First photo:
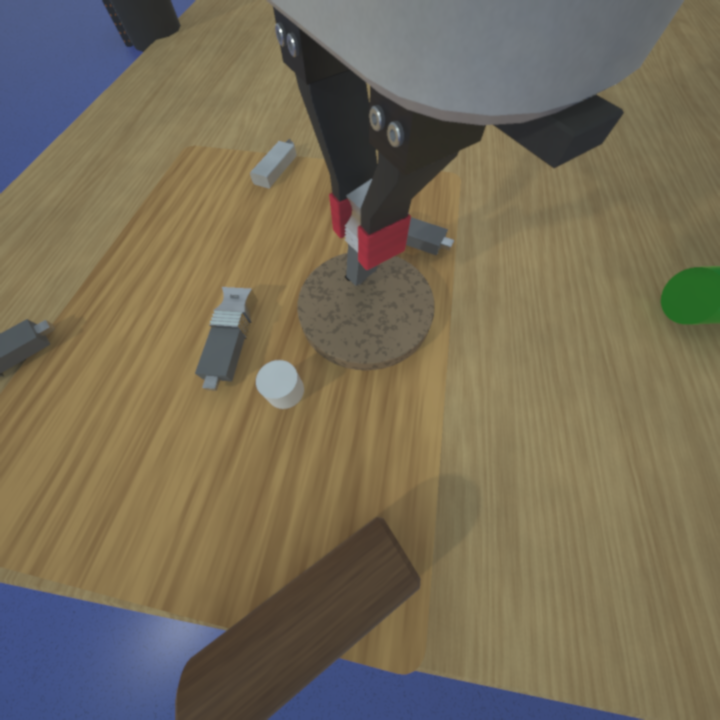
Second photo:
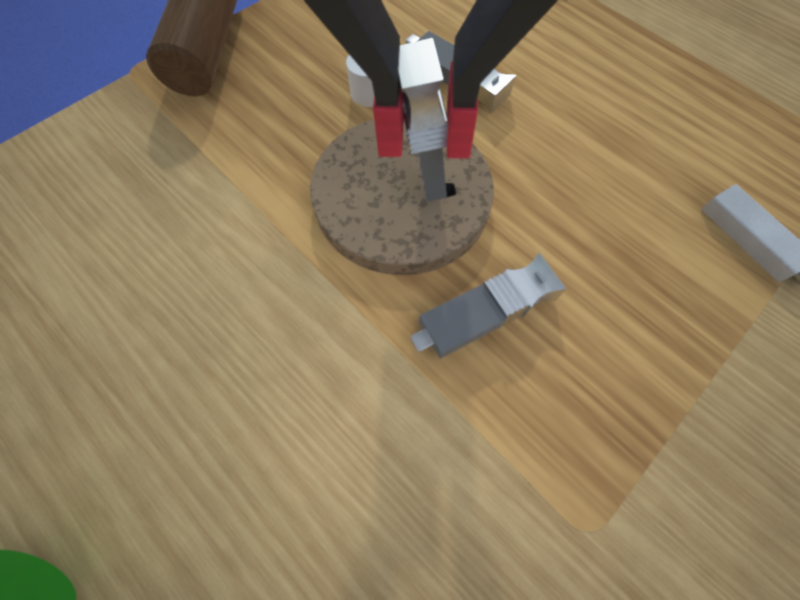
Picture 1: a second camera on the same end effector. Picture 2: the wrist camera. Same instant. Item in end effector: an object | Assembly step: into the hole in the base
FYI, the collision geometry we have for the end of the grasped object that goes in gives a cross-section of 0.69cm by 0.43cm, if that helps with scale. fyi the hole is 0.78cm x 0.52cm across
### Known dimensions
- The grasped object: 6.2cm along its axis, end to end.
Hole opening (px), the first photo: (350, 275)
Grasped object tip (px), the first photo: (360, 280)
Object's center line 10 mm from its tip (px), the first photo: (362, 270)
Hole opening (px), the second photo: (449, 189)
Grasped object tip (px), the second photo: (434, 193)
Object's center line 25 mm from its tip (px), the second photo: (429, 152)
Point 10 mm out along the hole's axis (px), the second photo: (452, 174)
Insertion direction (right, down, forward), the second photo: [-0.02, 0.39, 0.92]
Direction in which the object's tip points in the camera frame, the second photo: [0.13, 0.39, 0.91]
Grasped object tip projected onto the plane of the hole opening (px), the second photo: (434, 194)
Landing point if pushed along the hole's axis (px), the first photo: (360, 280)

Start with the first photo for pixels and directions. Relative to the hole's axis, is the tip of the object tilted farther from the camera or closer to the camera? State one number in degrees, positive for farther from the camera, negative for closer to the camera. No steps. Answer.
7

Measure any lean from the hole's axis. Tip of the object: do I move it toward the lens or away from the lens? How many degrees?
Toward the lens, 7°

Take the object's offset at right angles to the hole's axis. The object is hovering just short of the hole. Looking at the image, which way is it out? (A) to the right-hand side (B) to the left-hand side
A

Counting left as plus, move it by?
6 mm

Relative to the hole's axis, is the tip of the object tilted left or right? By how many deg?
5 degrees left

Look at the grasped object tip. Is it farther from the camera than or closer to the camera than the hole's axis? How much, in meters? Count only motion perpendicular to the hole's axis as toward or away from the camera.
0.004 m closer

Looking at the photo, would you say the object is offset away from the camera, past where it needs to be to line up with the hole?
No

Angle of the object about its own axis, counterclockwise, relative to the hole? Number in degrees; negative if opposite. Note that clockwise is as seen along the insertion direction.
-1
